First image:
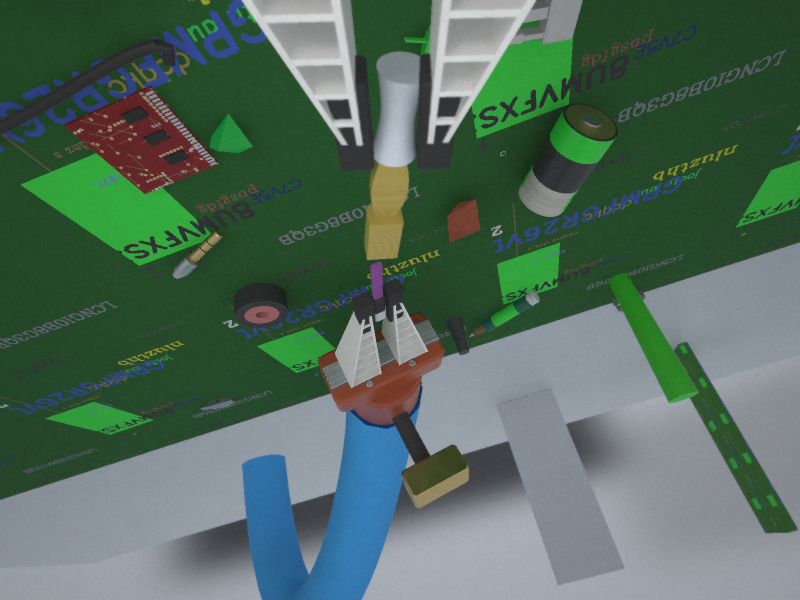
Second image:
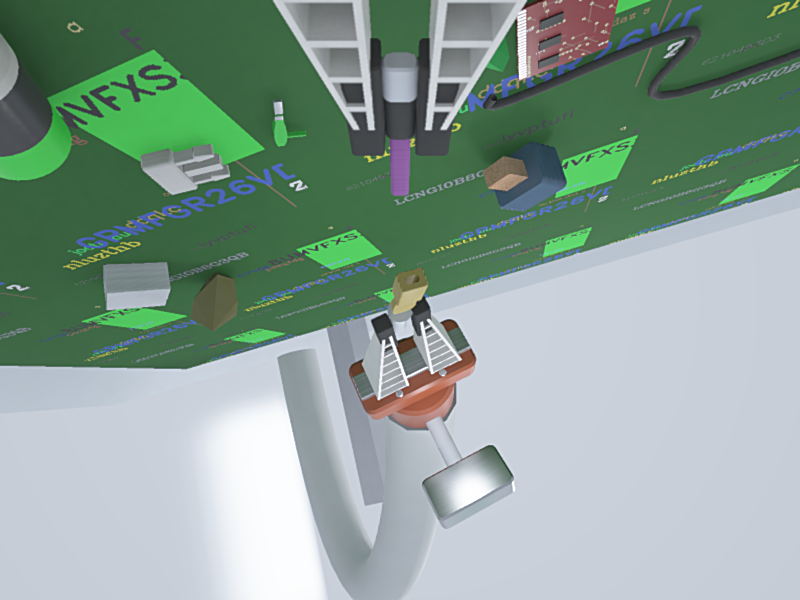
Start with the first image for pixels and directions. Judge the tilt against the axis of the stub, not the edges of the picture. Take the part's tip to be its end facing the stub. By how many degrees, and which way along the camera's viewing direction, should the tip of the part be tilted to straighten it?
2° away from the camera

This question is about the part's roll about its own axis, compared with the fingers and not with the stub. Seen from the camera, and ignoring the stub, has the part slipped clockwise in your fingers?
No

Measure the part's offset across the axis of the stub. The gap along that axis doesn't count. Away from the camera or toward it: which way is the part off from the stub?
toward

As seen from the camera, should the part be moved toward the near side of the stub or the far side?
far

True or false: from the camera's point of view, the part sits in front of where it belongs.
True

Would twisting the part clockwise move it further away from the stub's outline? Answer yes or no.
Yes

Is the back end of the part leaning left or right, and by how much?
Right, 5°

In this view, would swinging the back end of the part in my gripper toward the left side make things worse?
No

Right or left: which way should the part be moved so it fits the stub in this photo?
left

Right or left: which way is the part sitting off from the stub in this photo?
right
